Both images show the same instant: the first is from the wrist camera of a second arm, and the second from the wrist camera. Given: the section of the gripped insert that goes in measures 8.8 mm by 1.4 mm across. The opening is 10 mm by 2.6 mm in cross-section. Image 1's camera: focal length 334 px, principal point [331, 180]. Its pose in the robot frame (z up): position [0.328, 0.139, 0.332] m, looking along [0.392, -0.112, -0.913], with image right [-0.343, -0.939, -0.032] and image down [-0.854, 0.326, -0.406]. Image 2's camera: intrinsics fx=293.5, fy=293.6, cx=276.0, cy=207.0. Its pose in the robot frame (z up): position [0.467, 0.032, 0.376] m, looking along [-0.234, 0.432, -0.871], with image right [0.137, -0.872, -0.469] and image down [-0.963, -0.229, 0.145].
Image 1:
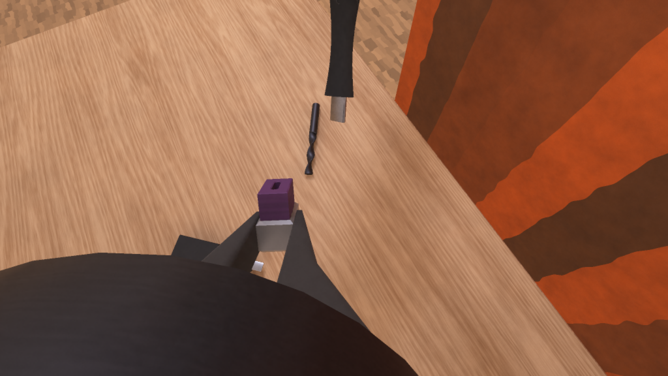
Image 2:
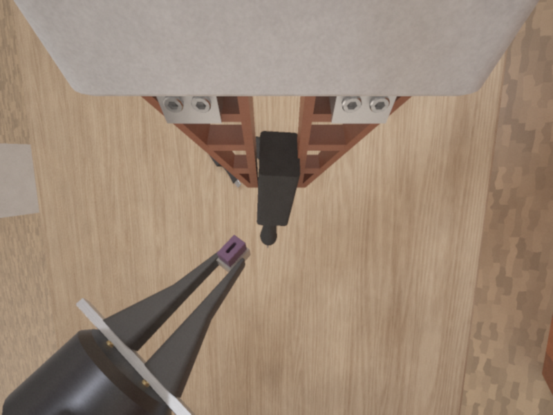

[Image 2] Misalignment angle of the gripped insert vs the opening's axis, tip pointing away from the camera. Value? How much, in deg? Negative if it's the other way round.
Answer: 4
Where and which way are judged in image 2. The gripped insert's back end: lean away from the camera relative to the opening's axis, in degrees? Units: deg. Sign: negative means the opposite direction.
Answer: -4
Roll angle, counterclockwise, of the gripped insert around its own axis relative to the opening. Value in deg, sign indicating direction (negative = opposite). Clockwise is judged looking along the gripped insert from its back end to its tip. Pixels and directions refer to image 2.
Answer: 38
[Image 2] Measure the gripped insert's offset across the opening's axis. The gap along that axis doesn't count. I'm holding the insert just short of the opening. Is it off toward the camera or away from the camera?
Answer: It's off toward the camera.
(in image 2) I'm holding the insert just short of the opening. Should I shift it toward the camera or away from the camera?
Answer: I should shift it away from the camera.
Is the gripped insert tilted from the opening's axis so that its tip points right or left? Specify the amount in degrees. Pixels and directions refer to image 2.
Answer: Left, 4 degrees
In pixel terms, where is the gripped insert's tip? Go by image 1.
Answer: [337, 121]
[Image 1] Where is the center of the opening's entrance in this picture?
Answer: [276, 185]
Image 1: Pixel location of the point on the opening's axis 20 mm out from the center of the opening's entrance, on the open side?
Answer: [271, 134]
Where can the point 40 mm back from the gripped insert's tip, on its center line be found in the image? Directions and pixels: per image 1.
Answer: [343, 13]
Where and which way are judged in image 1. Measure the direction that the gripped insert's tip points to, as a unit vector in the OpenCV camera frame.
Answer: [-0.05, 0.96, 0.29]
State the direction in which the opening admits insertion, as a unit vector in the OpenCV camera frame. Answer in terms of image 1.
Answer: [0.04, 0.96, 0.29]
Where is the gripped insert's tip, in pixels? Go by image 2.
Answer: [267, 241]
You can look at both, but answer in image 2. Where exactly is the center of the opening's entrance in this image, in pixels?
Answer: [231, 247]
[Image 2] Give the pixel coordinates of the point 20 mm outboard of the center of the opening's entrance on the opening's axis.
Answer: [227, 234]
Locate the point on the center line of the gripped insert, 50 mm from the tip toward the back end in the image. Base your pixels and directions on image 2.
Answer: [273, 202]
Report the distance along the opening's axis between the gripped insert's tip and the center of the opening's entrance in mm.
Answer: 22.4 mm
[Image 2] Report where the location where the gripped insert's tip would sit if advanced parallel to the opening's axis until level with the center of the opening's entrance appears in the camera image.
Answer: [268, 255]
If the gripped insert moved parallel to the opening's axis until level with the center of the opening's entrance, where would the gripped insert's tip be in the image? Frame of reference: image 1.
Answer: [339, 174]
